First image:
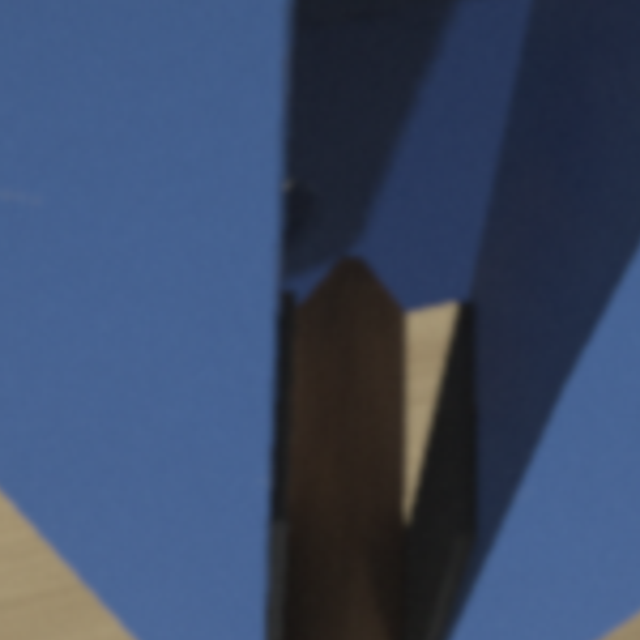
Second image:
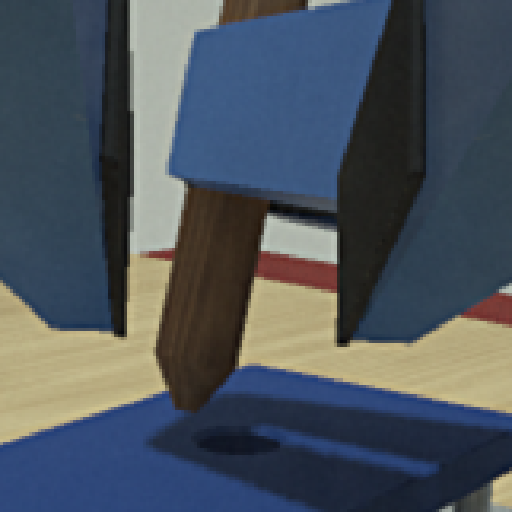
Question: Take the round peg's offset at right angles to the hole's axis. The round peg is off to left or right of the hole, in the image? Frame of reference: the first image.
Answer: Right

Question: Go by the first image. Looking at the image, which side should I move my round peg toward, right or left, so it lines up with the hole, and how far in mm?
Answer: Left, 6.0 mm

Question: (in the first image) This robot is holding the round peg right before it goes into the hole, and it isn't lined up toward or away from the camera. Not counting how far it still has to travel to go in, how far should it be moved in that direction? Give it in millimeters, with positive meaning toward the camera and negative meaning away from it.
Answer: +4.2 mm

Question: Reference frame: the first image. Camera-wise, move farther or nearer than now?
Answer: Nearer

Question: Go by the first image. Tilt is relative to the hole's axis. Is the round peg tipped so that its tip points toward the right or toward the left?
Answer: Its tip points toward the right.

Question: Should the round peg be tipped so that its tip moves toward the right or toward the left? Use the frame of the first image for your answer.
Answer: Its tip should move toward the left.

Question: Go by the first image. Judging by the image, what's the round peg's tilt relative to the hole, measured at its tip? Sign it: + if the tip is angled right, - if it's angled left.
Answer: 19°
